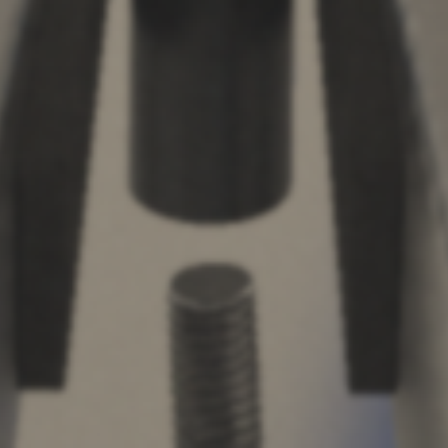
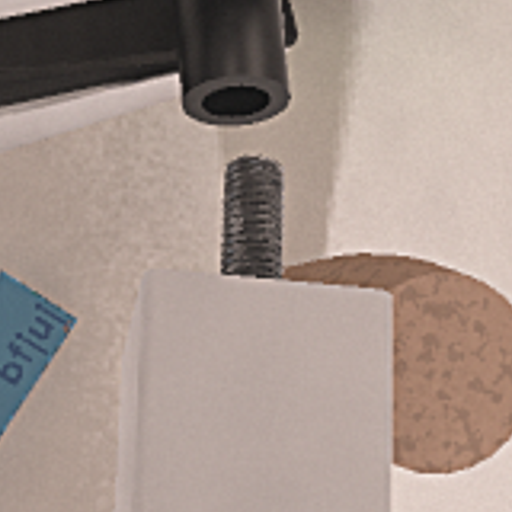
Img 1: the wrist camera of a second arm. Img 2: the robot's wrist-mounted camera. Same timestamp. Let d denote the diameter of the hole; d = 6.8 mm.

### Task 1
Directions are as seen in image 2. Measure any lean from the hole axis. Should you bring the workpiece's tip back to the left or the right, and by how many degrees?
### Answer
The left, 5.8°
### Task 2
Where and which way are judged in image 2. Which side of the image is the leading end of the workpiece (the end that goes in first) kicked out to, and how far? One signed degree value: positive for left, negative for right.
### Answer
-5.8°
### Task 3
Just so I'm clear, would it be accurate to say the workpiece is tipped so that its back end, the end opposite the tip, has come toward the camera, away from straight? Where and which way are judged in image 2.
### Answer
Yes
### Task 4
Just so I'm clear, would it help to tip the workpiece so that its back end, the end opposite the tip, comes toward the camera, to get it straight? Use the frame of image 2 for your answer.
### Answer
No
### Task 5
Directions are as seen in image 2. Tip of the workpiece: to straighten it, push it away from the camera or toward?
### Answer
Toward
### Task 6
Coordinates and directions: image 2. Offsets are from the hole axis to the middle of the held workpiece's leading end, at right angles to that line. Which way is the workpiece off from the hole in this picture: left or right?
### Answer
right
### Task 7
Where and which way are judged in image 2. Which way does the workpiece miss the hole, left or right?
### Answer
right
